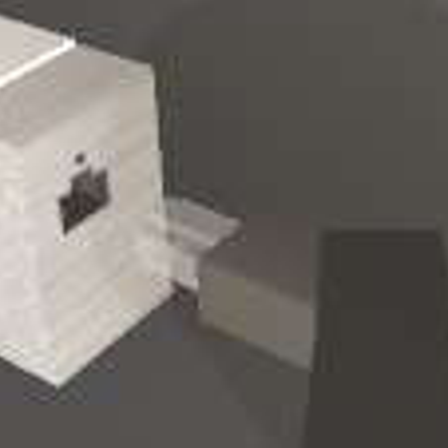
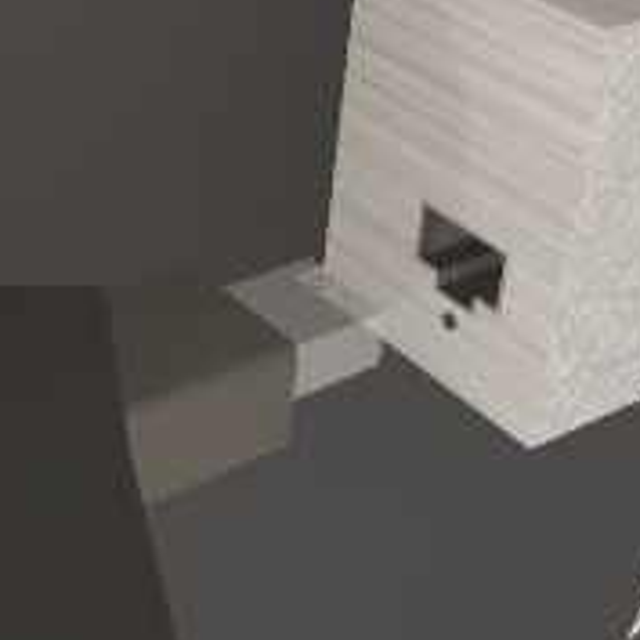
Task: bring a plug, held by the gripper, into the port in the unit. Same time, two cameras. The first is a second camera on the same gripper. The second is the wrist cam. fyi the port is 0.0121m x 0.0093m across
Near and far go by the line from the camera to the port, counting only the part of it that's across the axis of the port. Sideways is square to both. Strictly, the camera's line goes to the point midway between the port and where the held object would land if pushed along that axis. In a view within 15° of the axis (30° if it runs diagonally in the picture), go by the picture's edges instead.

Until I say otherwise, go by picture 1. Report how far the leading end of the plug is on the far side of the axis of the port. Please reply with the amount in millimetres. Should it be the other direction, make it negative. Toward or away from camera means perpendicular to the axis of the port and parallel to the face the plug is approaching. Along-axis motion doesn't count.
-1
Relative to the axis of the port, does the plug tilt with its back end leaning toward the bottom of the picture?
yes
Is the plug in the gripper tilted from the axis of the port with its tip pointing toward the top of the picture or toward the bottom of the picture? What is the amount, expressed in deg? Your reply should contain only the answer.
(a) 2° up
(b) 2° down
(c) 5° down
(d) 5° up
a
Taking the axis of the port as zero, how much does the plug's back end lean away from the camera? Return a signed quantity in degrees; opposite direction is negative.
-1
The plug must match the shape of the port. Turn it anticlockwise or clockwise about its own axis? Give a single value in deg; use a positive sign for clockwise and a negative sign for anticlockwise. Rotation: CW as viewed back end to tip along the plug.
0
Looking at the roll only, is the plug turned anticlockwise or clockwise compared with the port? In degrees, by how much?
0°
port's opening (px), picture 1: (84, 201)
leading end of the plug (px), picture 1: (159, 230)
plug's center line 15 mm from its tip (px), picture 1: (232, 262)
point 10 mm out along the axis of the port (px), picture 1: (128, 218)
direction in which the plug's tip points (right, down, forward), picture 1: [-0.85, -0.25, 0.47]
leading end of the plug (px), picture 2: (345, 309)
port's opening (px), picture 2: (460, 256)
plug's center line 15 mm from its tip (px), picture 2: (235, 351)
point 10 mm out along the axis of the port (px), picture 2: (392, 281)
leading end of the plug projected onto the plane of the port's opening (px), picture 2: (463, 265)
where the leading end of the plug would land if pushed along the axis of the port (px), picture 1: (81, 199)
